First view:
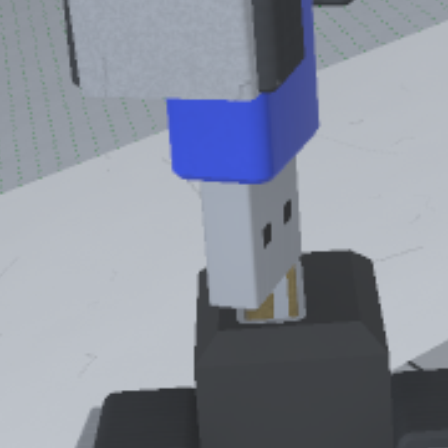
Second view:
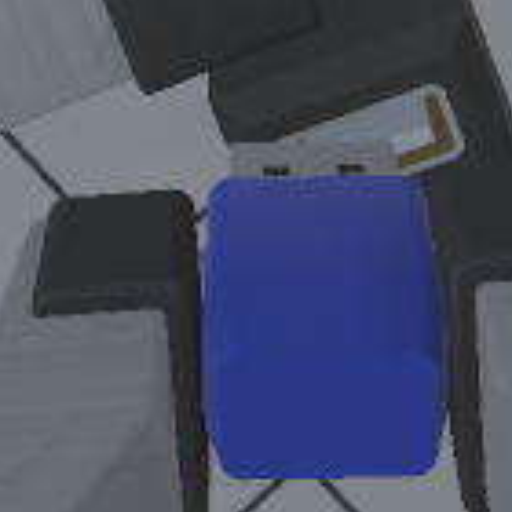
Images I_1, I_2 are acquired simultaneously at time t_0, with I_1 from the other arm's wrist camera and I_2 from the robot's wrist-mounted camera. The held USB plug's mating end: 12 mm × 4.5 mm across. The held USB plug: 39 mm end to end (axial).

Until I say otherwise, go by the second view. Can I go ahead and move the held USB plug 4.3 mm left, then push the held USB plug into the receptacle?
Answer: Not yet. That move goes the wrong way. Twist the held USB plug 21° counterclockwise, as seen from its back end. Move the held USB plug 4.3 mm right. Then slide it straight in.

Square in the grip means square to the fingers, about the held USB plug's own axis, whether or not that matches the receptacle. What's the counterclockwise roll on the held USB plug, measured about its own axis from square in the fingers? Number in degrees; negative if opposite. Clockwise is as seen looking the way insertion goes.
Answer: -4

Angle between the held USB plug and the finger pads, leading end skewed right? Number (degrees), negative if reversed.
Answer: 0
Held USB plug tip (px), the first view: [257, 280]
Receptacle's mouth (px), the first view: [270, 290]
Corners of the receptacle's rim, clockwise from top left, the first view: [243, 264], [294, 261], [299, 317], [243, 321]
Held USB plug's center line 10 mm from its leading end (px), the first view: [249, 175]
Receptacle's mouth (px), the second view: [368, 148]
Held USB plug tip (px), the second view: [311, 170]
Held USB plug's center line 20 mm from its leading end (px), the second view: [319, 284]
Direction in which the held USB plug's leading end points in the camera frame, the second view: [-0.06, -0.24, 0.97]
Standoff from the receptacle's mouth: 2.9 mm
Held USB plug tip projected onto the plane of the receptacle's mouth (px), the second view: [310, 155]
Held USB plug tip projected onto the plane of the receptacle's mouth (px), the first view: [259, 310]
